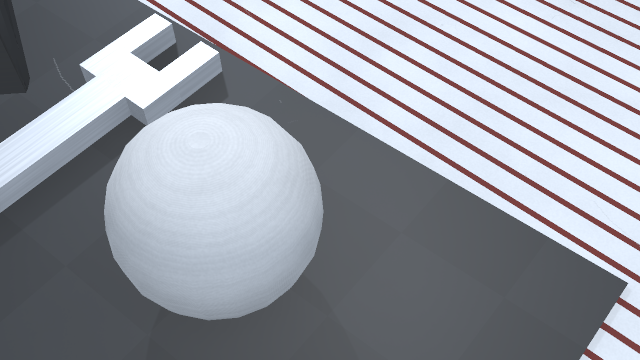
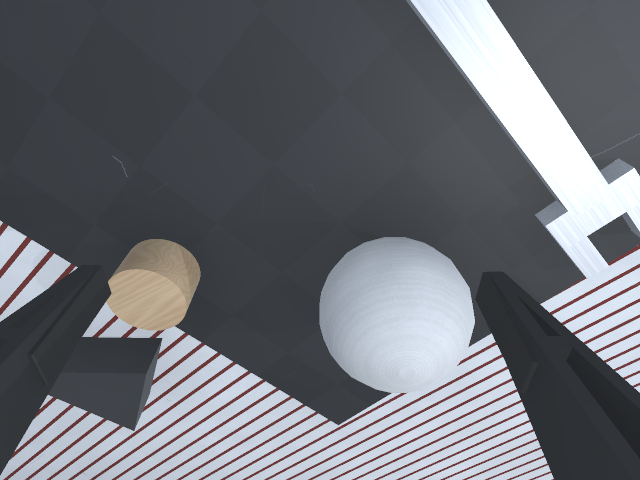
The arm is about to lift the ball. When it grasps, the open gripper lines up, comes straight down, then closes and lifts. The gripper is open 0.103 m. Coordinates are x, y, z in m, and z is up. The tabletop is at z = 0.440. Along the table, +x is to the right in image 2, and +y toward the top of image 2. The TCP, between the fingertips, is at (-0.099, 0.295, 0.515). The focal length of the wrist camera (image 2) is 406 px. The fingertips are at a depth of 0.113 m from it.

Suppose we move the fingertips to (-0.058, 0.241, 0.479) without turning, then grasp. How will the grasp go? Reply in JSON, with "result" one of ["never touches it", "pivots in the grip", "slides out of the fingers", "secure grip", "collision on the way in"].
{"result": "secure grip"}
